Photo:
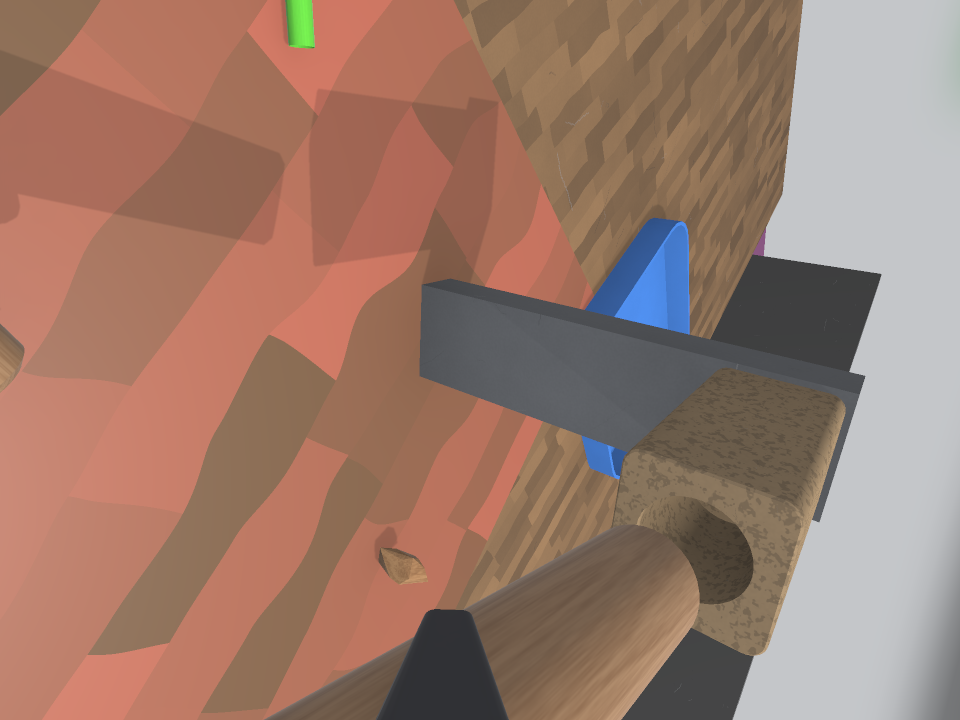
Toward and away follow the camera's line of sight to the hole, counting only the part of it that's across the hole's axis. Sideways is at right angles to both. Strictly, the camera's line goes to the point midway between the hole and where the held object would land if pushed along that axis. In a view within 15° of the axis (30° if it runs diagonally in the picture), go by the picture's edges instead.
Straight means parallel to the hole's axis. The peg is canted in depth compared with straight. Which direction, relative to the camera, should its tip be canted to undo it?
Toward the camera

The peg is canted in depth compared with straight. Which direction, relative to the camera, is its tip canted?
Away from the camera

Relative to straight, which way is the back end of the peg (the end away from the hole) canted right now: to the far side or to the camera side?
Camera side

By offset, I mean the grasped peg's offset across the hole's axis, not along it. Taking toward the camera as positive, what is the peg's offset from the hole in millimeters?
-4 mm

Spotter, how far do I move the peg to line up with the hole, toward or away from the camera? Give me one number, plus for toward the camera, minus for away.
+4 mm

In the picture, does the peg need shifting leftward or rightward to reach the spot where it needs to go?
It needs shifting rightward.
